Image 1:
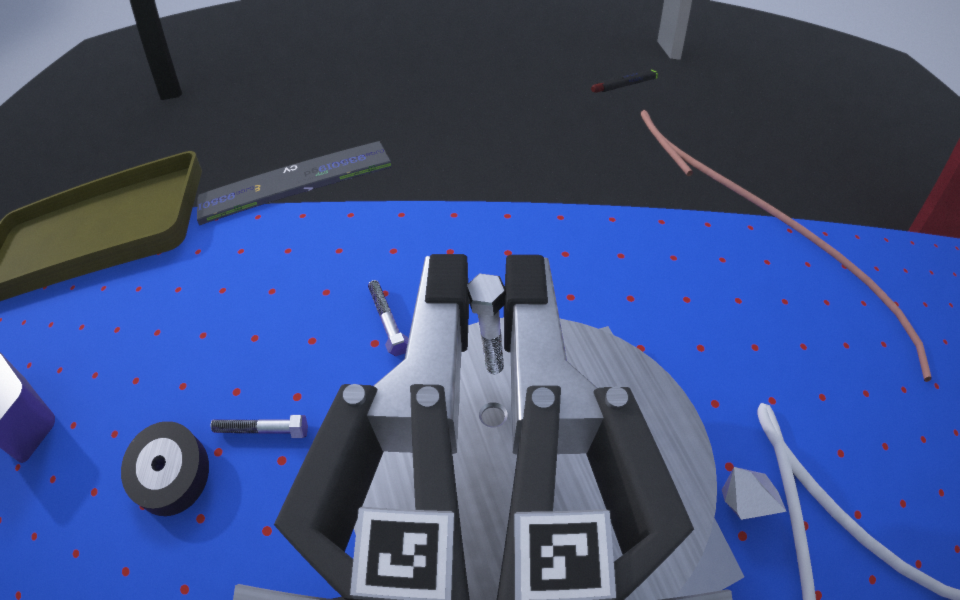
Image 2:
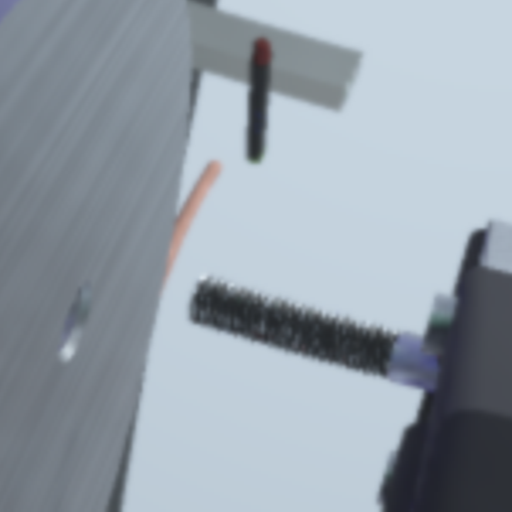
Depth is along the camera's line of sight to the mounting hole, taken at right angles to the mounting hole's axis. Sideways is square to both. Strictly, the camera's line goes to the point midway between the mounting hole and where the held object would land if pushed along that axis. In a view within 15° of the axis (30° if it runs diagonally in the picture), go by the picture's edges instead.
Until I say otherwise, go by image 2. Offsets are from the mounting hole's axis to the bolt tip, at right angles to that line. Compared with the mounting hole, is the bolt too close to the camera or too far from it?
Too far
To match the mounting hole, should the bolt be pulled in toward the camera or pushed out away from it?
Pulled in
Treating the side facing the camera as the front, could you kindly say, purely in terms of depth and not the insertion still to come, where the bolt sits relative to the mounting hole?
Behind it
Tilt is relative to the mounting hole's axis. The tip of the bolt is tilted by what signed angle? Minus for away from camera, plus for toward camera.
-8°
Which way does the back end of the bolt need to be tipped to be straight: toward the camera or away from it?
The back end needs to be tipped away from the camera.
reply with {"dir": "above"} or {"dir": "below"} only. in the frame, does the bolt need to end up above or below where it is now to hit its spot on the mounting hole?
{"dir": "below"}
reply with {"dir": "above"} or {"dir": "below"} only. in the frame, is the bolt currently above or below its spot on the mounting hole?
{"dir": "above"}
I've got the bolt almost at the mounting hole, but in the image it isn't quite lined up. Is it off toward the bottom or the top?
top
